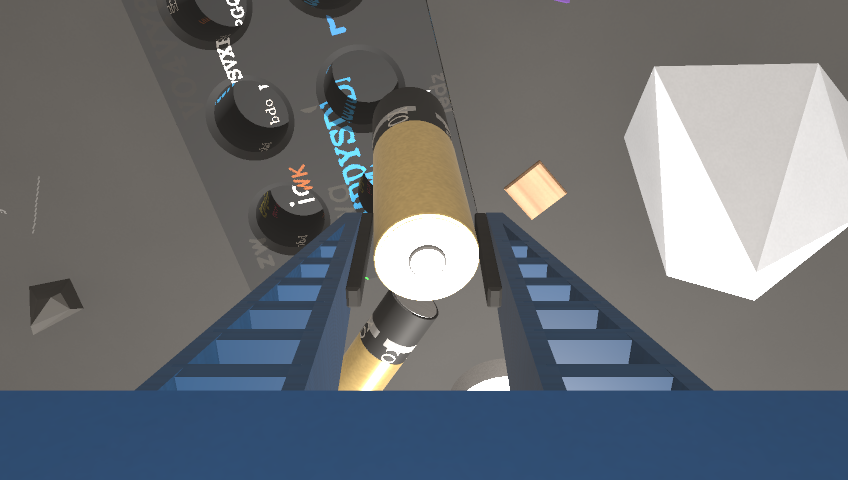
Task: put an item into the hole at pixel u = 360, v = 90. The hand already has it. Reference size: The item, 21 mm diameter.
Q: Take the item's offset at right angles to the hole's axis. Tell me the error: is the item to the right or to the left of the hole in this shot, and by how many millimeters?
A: To the right, 14.7 millimeters
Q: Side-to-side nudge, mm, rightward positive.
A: -14.7 mm
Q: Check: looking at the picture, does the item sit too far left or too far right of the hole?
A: Too far right
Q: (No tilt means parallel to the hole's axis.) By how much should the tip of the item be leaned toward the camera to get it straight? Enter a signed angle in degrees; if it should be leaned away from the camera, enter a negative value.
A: -5°
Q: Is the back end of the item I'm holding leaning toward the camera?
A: No.
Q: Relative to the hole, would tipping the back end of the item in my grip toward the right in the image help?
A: No
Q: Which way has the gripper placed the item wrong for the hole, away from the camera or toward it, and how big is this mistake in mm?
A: Away from the camera, 5.9 mm.
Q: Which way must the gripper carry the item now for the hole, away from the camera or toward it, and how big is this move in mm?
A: Toward the camera, 5.9 mm.
